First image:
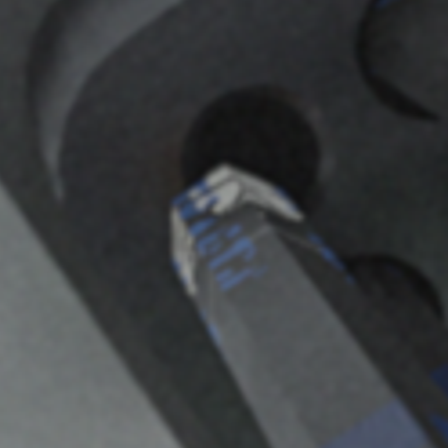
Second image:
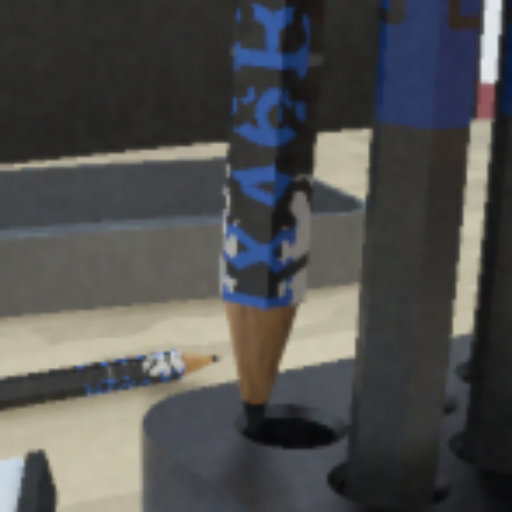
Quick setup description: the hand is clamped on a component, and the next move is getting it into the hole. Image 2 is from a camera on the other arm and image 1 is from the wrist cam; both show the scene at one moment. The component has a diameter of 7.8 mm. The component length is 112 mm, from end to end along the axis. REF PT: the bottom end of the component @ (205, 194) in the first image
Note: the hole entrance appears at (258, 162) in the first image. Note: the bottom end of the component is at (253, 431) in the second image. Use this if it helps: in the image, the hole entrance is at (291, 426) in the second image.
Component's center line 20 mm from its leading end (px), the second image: (267, 210)
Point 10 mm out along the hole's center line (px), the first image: (277, 184)
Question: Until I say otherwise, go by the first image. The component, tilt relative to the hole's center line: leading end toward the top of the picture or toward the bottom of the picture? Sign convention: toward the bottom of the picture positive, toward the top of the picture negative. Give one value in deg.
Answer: -1.1
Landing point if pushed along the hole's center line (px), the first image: (205, 194)
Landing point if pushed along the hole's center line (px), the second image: (252, 433)
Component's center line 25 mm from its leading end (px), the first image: (254, 268)
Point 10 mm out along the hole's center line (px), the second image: (297, 319)
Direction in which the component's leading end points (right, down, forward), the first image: [0.04, -0.29, 0.96]
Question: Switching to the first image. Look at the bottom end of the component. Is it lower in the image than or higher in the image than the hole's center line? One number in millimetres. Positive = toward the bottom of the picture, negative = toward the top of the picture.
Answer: 2.1
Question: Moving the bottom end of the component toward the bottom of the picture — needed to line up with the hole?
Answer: No
